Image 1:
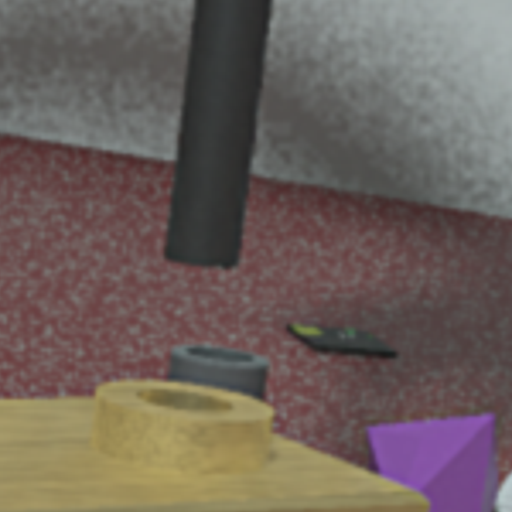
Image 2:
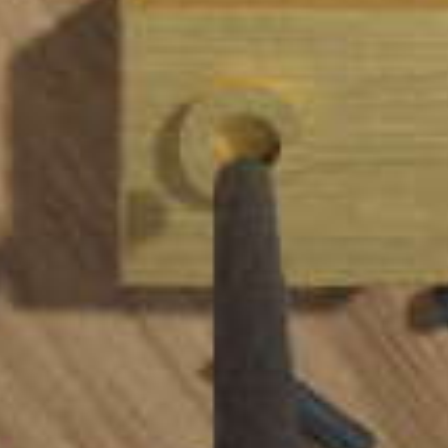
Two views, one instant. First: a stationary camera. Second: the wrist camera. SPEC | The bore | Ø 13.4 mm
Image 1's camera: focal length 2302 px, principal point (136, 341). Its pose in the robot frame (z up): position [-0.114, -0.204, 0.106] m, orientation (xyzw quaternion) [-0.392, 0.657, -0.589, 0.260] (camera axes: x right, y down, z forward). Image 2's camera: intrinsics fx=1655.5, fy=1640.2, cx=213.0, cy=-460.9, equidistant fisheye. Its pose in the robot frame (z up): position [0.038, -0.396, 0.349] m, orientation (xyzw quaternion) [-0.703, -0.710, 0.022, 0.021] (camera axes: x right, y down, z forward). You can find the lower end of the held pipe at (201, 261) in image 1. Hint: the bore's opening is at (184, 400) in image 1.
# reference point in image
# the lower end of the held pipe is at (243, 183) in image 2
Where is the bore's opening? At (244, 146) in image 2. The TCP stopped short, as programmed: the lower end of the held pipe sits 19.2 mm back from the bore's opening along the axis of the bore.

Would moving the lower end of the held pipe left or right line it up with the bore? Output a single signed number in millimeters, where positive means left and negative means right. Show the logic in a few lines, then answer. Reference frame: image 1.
Tip at (201, 261), bore at (184, 400)
Gap along the axis ≈ 19.2 mm
Pushed straight in, it lands at (183, 399)
Its miss has a component of 1.5 px left
Scale that way ≈ 7.27 px/mm
Offset = 1.5 / 7.27 = 0.2 mm
Final answer: -0.2
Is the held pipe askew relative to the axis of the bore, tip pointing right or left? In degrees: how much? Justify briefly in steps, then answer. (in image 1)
Tip at (201, 261)
30 mm back along its center line: (228, 41)
If it were straight, that would be at (229, 42)
The difference has a component of 0.6 px left
At about 7.45 px/mm, that's 0.6 / 7.45 = 0.1 mm
Its back end leans asin(0.1 / 30) = 0° that way
Final answer: 0 degrees
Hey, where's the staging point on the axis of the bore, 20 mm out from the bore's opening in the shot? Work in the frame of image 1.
(203, 257)
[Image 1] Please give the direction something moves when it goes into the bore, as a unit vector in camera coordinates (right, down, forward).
[-0.12, 0.98, 0.17]
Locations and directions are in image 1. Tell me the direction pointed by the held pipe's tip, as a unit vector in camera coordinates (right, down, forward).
[-0.12, 0.98, 0.17]
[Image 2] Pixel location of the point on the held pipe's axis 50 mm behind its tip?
(249, 289)
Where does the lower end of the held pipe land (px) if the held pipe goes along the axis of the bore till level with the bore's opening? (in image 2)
(242, 151)
